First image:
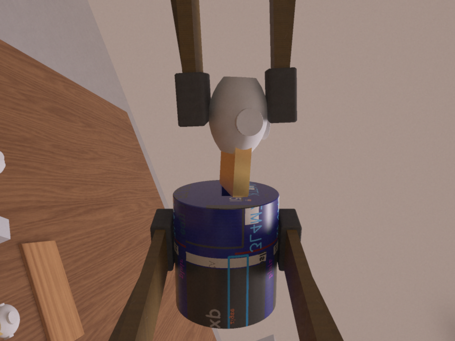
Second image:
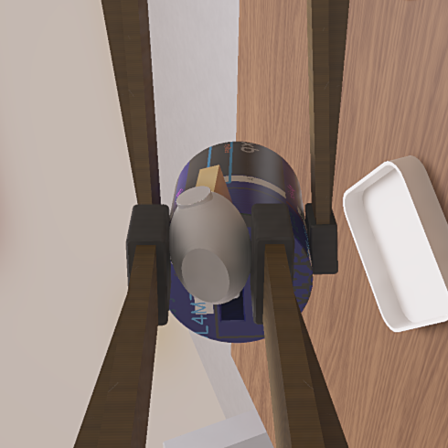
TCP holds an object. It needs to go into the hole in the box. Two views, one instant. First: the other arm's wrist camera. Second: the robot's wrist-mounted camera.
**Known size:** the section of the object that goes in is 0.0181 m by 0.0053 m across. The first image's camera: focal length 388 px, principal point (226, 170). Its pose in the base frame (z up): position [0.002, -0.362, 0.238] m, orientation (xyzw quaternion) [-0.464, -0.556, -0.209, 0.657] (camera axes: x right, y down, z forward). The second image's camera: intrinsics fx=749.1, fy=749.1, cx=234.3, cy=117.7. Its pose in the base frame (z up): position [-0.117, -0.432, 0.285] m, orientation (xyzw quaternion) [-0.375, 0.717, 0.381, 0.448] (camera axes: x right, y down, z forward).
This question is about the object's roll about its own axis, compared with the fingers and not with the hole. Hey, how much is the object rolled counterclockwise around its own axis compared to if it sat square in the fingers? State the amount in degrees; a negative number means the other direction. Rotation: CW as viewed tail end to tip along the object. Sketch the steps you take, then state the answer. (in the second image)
Across its tip, its midline runs from (211, 197) to (229, 192)
Square in the fingers, that would run from (210, 194) to (229, 195)
So it's rolled about 18° counterclockwise
Answer: 18

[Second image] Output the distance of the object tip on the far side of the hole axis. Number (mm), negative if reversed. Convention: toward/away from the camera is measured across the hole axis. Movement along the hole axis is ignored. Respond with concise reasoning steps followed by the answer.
The second image: tip at (220, 195), hole at (231, 294)
The first image: tip at (233, 190), hole at (229, 189)
Let g be the gap along the axis, d the offset away from the second image's camera, and s the offset to the right in the second image
s ≈ -4.5 mm
In the second image it looks -25.6 mm out along the axis: 0.58 g + 0.82 d + 0.01 s = -25.6
In the first image it looks -0.2 mm out along the axis: 0.96 g + 0.26 d + 0.02 s = -0.2
Solving: g = 10.3 mm, d = -38.4 mm
Answer: -38.4

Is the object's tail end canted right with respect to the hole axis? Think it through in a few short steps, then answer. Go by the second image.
Tip at (220, 195)
30 mm back along its center line: (208, 257)
If it were straight, that would be at (215, 256)
The difference has a component of 6.9 px left
At about 4.35 px/mm, that's 6.9 / 4.35 = 1.6 mm
Its tail end leans asin(1.6 / 30) = 3° that way, so its tip points right
Answer: no

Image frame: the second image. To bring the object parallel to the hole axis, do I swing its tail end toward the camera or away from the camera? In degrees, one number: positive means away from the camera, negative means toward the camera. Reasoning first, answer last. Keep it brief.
If it were straight, the object would be seen about 28° from end-on
It's seen about 29° from end-on
Its tail end leans 29 - 28 = 1° away from the camera, so its tip points toward the camera
Answer: -1

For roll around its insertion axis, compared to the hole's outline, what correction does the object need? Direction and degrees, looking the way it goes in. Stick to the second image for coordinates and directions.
Clockwise 14°
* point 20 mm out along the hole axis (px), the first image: (229, 145)
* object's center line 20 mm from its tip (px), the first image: (236, 131)
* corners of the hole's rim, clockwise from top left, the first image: (222, 184), (236, 184), (237, 195), (221, 195)
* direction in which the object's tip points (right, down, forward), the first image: [-0.05, 0.98, 0.21]
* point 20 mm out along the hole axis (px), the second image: (229, 337)
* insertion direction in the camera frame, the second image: [0.02, -0.38, 0.93]
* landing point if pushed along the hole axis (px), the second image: (221, 177)
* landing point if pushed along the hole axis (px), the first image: (232, 219)

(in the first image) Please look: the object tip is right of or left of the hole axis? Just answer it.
right

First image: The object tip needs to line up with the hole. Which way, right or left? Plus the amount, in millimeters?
1.4 mm left
